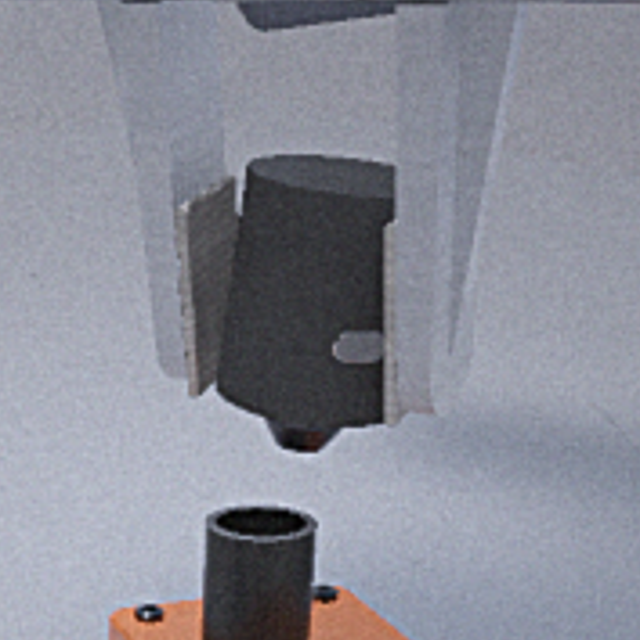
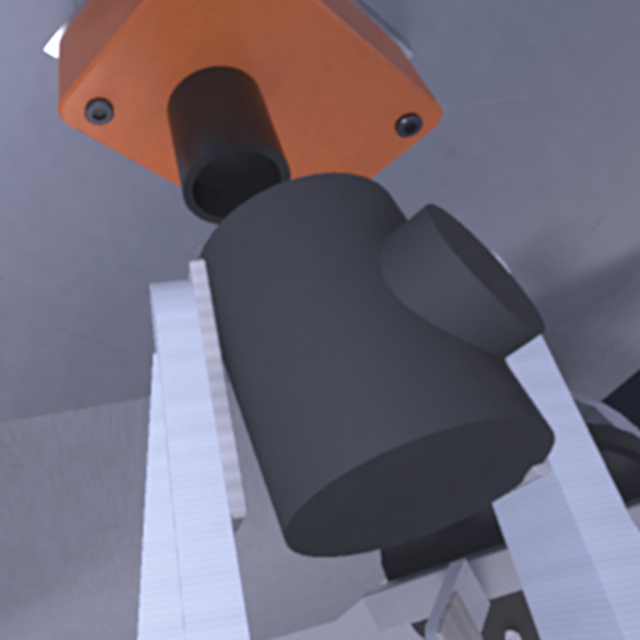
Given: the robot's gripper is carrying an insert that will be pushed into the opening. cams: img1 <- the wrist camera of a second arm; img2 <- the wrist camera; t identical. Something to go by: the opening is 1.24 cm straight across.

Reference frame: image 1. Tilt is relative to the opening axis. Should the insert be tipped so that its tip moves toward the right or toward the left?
Its tip should move toward the right.
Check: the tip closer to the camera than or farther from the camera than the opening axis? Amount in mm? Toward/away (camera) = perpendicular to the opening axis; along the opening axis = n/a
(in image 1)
Farther, 3 mm
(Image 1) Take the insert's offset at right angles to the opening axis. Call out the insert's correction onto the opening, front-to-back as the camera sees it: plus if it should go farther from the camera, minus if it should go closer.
-3 mm
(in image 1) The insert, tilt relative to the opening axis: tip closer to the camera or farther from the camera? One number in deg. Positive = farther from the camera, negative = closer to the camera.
2.7
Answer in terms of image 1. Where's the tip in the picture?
(299, 444)
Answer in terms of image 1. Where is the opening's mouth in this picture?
(261, 522)
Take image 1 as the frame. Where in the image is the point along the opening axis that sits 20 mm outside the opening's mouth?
(268, 377)
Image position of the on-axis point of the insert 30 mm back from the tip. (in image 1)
(338, 218)
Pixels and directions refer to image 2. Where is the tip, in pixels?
(278, 214)
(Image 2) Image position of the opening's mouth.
(236, 186)
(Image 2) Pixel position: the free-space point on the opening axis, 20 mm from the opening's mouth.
(269, 302)
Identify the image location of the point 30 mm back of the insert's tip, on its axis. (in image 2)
(390, 438)
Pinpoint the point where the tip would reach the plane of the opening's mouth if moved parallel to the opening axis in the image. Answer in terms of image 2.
(260, 160)
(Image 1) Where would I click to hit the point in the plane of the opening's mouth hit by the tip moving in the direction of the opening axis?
(295, 517)
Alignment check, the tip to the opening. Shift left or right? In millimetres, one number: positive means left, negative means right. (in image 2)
4
